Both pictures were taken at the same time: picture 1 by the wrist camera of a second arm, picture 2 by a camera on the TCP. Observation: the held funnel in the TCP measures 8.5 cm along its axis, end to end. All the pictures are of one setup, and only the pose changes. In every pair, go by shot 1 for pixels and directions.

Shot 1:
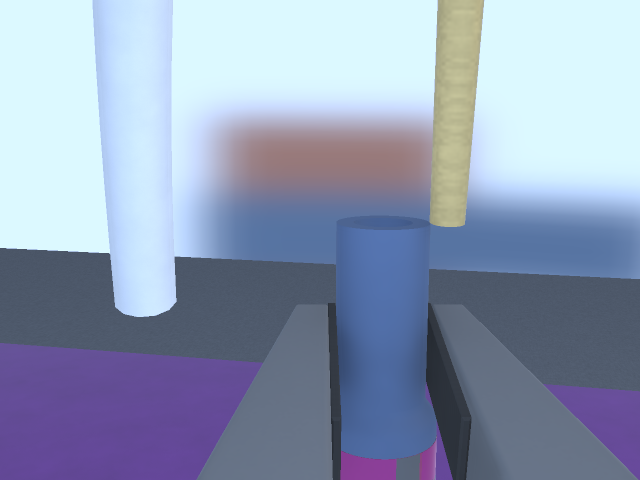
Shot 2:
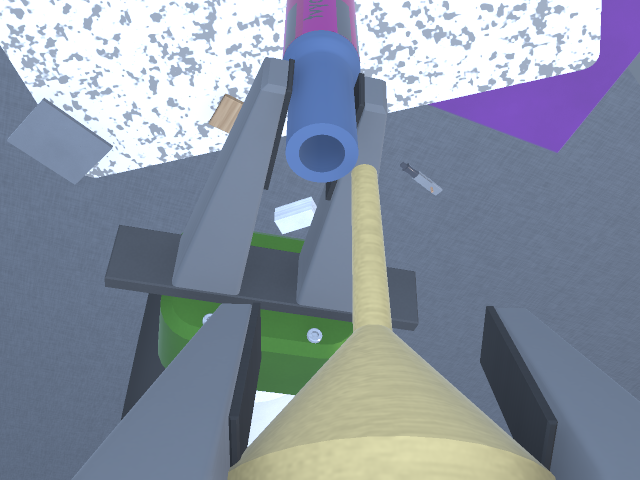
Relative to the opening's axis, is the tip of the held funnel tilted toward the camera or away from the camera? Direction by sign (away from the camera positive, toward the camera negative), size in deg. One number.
5.0
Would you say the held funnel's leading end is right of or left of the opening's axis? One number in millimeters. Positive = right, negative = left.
11
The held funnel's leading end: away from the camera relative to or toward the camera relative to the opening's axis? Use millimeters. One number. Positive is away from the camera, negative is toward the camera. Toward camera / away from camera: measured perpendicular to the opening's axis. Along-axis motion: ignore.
-1
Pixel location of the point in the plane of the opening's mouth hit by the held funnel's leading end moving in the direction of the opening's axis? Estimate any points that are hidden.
[447, 225]
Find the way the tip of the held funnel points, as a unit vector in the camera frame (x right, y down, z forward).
[-0.01, 0.96, 0.27]
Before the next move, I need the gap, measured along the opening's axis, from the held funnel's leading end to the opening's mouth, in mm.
0 mm

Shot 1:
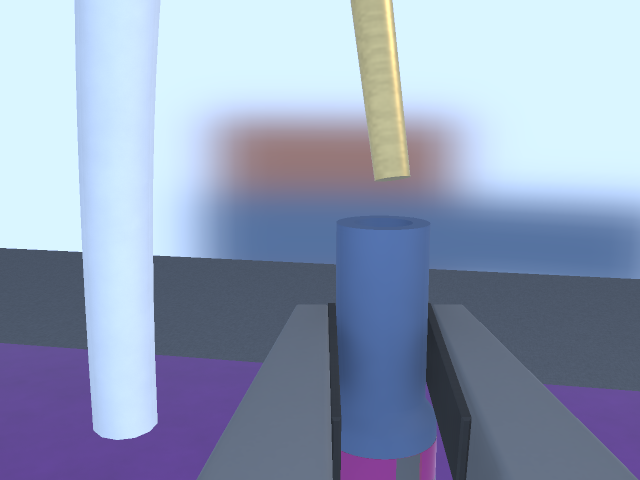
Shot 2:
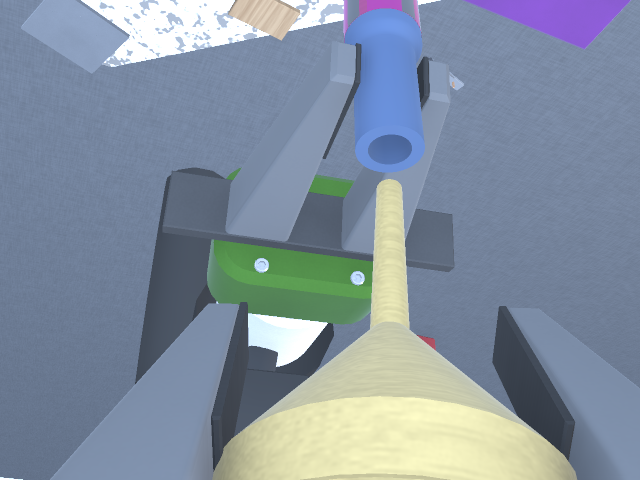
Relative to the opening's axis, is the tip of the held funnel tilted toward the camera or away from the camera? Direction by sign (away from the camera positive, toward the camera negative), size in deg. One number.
-11.1
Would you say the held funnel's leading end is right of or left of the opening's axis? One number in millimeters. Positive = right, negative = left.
1
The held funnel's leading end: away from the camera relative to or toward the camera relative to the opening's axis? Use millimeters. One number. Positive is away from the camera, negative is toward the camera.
-4
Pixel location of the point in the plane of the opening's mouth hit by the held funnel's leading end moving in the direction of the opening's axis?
[391, 226]
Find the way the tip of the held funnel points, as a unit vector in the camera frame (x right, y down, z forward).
[0.11, 0.99, -0.03]
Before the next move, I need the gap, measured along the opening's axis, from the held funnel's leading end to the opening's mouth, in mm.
8 mm

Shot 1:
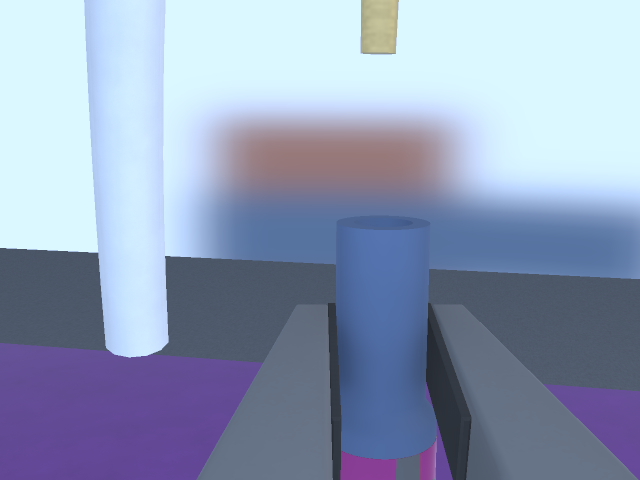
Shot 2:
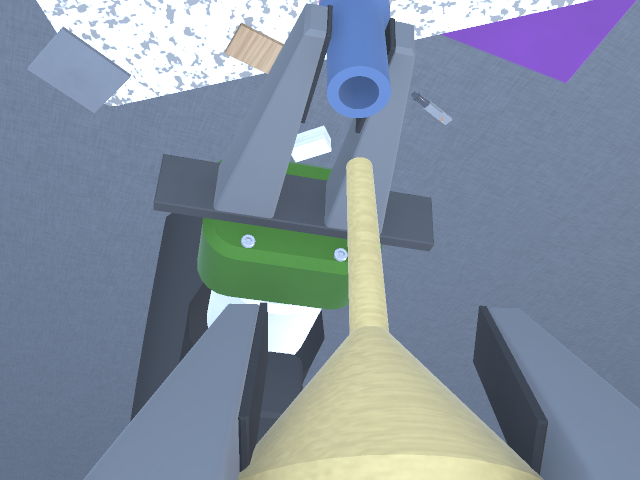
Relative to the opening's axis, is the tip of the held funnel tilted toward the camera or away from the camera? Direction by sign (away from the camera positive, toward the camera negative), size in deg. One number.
1.9
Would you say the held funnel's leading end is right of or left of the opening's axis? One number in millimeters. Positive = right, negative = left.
-1
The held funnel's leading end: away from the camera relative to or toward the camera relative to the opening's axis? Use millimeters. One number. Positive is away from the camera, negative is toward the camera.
1
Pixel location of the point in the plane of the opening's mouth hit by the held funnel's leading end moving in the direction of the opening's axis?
[375, 221]
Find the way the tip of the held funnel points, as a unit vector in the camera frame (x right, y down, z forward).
[-0.02, 0.98, 0.21]
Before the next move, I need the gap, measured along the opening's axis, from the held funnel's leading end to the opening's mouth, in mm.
28 mm
